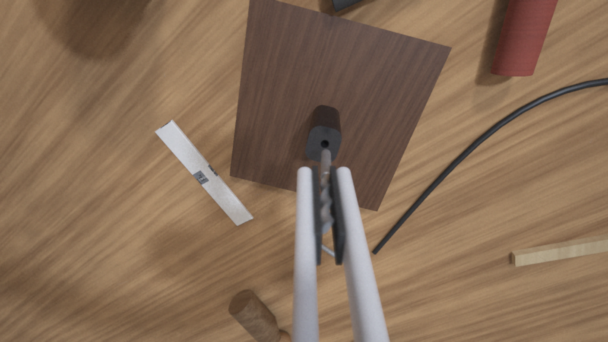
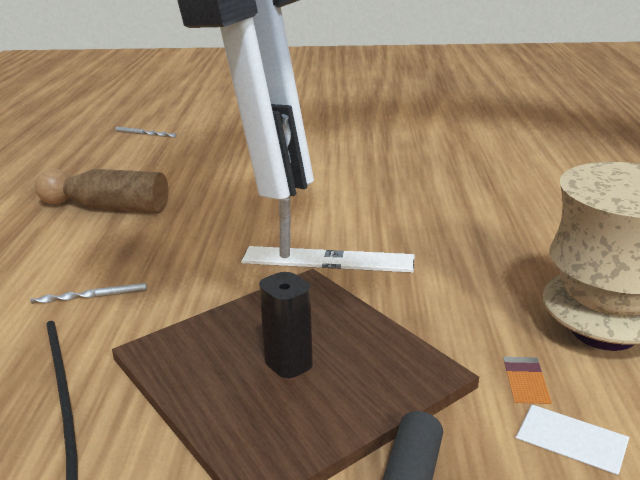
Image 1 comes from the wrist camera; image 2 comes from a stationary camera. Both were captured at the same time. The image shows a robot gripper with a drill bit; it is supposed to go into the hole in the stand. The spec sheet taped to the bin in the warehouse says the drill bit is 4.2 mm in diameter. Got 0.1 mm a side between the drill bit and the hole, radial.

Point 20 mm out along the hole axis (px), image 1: (324, 161)
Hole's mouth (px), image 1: (324, 143)
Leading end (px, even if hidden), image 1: (325, 153)
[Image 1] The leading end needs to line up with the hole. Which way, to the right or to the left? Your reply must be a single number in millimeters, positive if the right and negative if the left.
-0.7
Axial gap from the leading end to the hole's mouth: 14.9 mm
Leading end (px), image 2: (284, 255)
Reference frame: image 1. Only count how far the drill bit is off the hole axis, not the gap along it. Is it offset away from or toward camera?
Toward
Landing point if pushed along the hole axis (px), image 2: (286, 288)
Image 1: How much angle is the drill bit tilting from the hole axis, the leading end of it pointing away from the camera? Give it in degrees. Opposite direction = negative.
4
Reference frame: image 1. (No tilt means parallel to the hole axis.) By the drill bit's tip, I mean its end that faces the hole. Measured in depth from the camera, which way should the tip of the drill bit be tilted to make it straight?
Toward the camera
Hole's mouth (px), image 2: (284, 286)
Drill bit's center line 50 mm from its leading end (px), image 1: (326, 213)
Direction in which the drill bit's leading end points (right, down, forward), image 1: [0.07, -0.41, 0.91]
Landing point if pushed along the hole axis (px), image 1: (326, 141)
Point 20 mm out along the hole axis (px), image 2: (282, 242)
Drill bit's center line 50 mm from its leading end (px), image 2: (285, 135)
